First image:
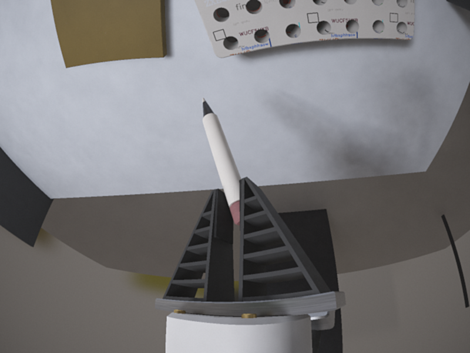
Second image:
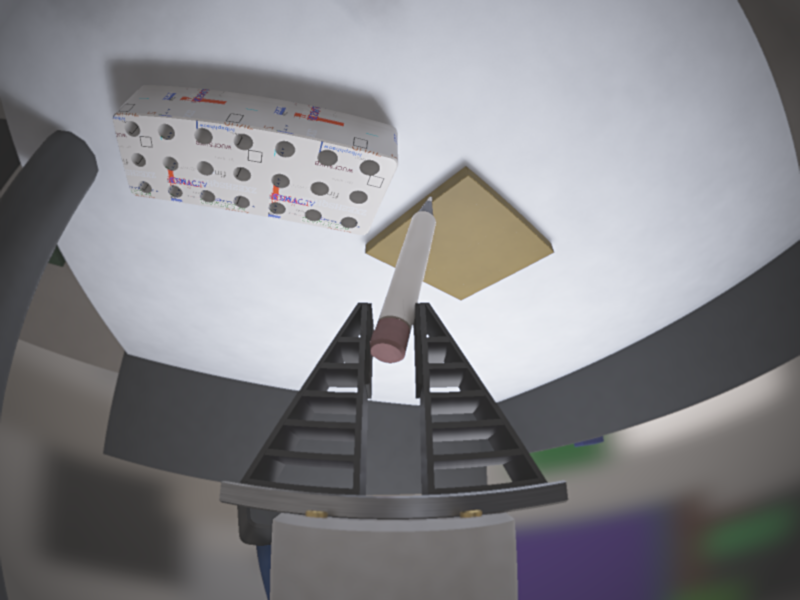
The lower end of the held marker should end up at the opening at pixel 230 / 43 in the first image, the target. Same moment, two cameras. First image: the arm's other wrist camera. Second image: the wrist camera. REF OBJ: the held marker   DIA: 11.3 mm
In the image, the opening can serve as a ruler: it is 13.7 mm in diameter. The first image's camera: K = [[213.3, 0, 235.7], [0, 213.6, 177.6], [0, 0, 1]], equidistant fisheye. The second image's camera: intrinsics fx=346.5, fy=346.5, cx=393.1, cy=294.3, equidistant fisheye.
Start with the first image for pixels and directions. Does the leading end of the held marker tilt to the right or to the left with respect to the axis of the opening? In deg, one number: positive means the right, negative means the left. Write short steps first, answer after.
Leading end at (203, 98)
50 mm back along its center line: (218, 142)
If it were straight, that would be at (190, 138)
The difference has a component of 28.2 px to the right
At about 1.58 px/mm, that's 28.2 / 1.58 = 17.8 mm
Its tail end leans asin(17.8 / 50) = 21° that way, so its leading end points to the left
Final answer: -21
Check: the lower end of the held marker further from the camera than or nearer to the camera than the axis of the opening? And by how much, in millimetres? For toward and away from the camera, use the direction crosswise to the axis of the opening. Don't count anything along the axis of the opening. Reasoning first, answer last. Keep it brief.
The first image: leading end at (203, 98), opening at (230, 43)
The second image: leading end at (430, 197), opening at (369, 167)
Let g be the gap along the axis, d the offset away from the first image's camera, and s the offset to the right in the first image
s ≈ -8.2 mm
In the first image it looks 47.4 mm out along the axis: 0.27 g + 0.96 d + 0.07 s = 47.4
In the second image it looks 13.1 mm out along the axis: 0.62 g - 0.53 d - 0.58 s = 13.1
Solving: g = 45.3 mm, d = 37.2 mm
Final answer: Further, 37.2 mm
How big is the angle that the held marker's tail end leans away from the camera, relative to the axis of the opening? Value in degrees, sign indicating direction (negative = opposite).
0
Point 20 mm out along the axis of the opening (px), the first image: (229, 49)
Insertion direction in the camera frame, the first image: [0.04, -0.78, 0.62]
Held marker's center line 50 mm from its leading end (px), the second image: (416, 249)
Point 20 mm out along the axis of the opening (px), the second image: (368, 187)
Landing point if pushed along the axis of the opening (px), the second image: (424, 148)
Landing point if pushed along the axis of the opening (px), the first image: (210, 75)
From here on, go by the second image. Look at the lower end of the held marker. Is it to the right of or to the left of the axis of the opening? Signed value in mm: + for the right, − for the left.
35.1
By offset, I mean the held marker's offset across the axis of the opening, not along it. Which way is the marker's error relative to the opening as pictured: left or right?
Right
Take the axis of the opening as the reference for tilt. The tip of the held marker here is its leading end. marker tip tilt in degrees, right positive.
12
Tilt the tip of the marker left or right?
Left
